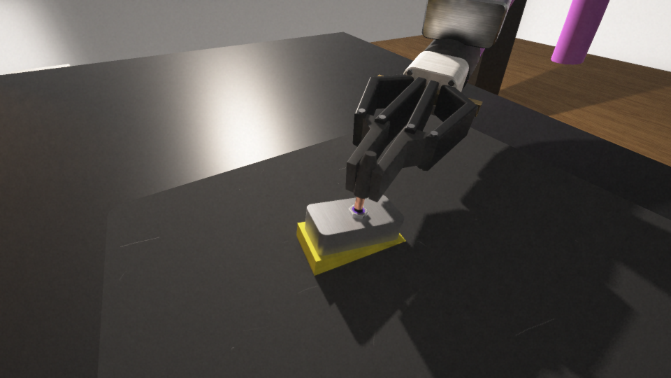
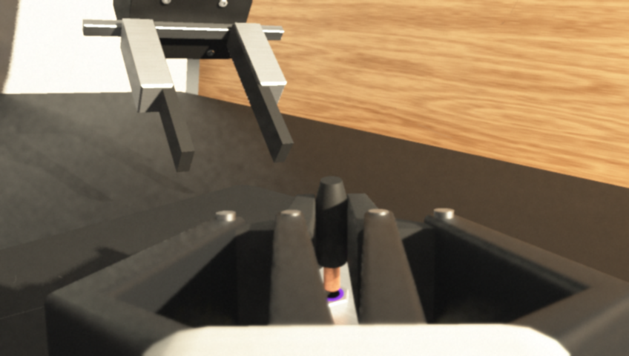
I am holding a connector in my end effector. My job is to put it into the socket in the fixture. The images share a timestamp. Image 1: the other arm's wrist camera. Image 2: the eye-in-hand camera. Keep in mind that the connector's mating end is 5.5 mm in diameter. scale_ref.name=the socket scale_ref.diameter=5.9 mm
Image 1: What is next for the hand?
It's lined up and straight, so push it straight in.
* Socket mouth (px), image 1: (358, 209)
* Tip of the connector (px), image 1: (358, 208)
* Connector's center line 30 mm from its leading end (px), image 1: (367, 167)
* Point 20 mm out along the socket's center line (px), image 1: (364, 183)
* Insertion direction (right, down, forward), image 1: [-0.14, 0.82, 0.55]
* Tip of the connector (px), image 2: (331, 288)
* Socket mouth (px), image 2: (331, 293)
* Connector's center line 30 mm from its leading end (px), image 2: (331, 206)
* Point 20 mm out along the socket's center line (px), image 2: (330, 240)
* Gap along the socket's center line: 2 mm
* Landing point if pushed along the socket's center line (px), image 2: (331, 292)
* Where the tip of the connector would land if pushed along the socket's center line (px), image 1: (357, 210)
